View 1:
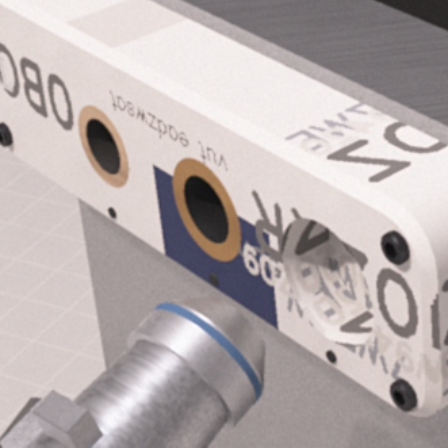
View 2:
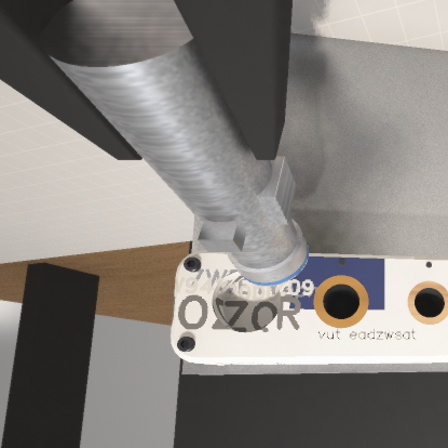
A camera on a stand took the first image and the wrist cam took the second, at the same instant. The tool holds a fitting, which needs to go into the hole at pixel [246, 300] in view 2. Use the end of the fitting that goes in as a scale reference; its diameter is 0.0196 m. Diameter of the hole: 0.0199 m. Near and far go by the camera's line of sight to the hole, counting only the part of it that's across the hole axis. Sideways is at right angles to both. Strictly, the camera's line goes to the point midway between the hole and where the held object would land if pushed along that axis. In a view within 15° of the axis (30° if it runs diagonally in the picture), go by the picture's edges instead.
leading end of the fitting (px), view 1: [232, 325]
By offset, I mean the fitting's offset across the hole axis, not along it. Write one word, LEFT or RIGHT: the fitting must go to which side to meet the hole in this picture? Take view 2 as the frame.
LEFT
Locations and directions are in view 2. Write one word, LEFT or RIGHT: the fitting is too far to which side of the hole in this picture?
RIGHT
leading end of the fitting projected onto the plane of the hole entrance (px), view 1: [280, 298]
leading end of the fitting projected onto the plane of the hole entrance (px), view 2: [286, 275]
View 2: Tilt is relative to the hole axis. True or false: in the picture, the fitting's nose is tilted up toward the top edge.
False
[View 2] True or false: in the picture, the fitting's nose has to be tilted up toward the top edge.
True
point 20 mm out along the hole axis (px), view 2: [220, 283]
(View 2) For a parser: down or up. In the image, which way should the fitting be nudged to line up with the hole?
down
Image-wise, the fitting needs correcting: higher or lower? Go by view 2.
Lower
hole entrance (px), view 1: [326, 283]
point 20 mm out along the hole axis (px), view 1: [210, 347]
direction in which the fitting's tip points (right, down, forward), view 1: [0.56, -0.62, 0.55]
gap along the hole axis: 8.7 mm
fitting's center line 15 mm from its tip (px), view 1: [161, 403]
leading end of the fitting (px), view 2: [279, 266]
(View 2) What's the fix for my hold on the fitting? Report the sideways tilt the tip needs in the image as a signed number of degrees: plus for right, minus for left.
-8°
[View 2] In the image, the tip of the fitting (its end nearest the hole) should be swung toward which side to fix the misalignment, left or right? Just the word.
left
